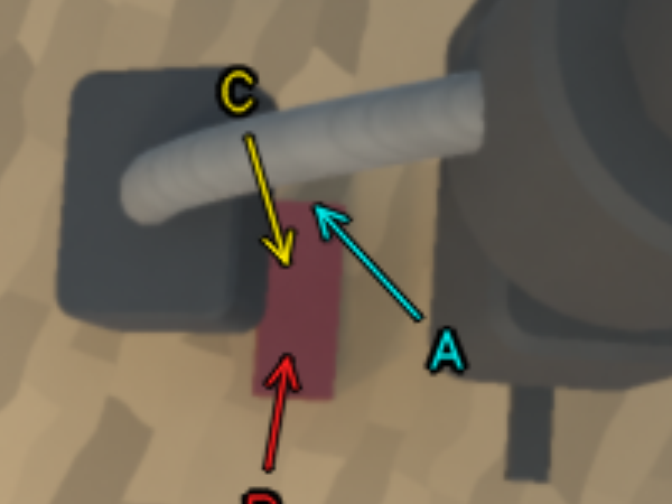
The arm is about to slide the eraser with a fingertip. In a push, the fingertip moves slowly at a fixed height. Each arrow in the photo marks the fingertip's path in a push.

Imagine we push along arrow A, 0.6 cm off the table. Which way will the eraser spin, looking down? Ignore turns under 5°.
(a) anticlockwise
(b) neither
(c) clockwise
a
